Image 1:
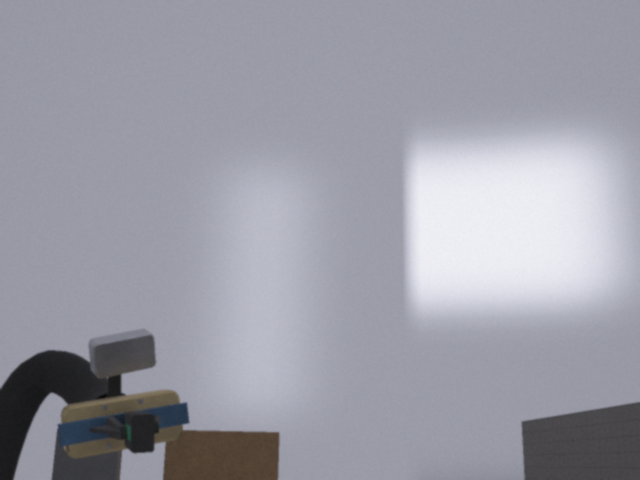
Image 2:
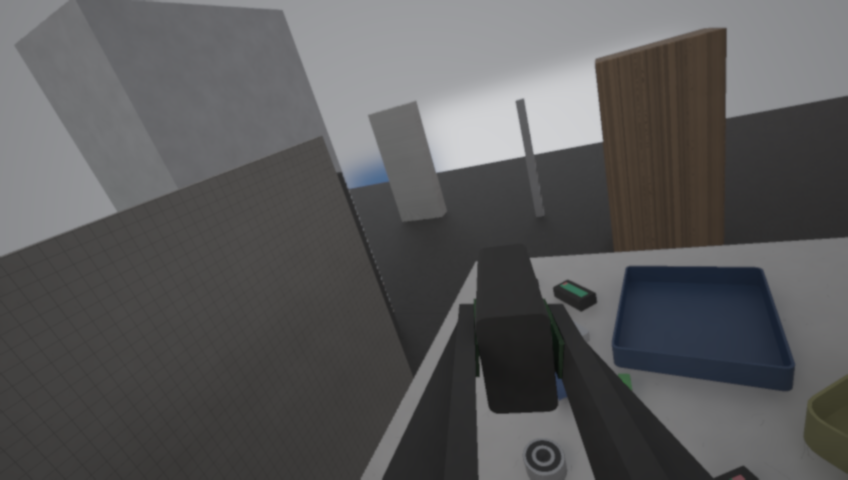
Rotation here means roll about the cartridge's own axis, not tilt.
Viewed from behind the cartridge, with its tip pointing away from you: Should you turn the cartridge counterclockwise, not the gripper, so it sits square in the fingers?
No

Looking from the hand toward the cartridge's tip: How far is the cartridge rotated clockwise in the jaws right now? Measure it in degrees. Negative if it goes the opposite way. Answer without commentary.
-7

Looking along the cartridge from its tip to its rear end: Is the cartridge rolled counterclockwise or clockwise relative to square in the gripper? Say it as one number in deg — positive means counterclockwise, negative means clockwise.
-7
